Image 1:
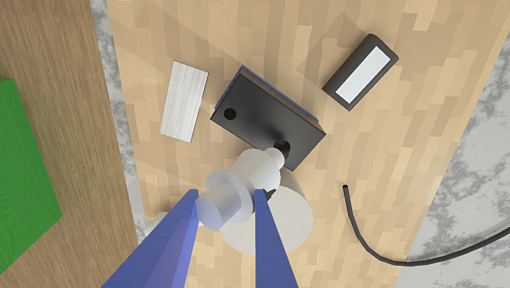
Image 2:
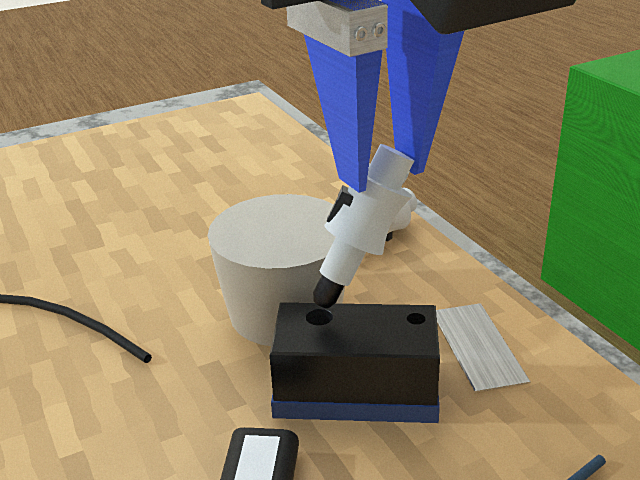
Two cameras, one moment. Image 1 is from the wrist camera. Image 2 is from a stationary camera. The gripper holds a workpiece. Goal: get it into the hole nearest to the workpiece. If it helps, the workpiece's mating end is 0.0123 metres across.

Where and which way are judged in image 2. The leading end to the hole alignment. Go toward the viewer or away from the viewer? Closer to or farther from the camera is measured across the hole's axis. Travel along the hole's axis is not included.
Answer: away

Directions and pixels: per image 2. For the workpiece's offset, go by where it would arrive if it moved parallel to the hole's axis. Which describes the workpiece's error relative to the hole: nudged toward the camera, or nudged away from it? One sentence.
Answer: It's nudged toward the camera.

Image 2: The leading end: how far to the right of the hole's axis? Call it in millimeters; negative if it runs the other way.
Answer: 1.2

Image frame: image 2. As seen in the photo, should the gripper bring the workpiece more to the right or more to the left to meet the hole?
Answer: It should bring it more to the left.

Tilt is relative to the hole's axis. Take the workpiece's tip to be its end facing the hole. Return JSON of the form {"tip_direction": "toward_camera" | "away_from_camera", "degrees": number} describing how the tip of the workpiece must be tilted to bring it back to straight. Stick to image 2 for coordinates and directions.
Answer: {"tip_direction": "away_from_camera", "degrees": 16}

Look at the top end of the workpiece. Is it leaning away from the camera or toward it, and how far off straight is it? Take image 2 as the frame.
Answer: Away from the camera, 16 degrees

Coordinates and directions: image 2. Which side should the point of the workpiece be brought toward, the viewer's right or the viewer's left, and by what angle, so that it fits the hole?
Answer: The viewer's right, 28°

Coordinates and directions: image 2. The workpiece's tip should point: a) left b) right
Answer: b
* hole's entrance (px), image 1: (281, 147)
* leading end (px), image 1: (283, 150)
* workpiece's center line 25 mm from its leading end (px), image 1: (266, 164)
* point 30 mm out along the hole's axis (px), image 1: (286, 167)
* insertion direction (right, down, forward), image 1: [0.00, -0.42, 0.91]
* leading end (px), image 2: (321, 303)
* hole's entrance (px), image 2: (319, 316)
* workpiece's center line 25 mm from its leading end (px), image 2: (343, 258)
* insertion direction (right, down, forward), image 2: [0.03, 0.85, 0.53]
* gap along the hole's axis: 9.4 mm
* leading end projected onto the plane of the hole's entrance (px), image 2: (321, 319)
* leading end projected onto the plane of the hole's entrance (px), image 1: (282, 144)

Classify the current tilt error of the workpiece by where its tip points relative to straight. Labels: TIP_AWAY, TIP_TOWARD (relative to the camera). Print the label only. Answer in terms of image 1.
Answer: TIP_AWAY

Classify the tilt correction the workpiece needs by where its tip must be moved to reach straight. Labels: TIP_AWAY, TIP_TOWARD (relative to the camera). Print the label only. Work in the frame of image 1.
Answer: TIP_TOWARD

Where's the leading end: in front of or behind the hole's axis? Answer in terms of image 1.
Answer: in front

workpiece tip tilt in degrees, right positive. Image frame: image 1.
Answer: 30
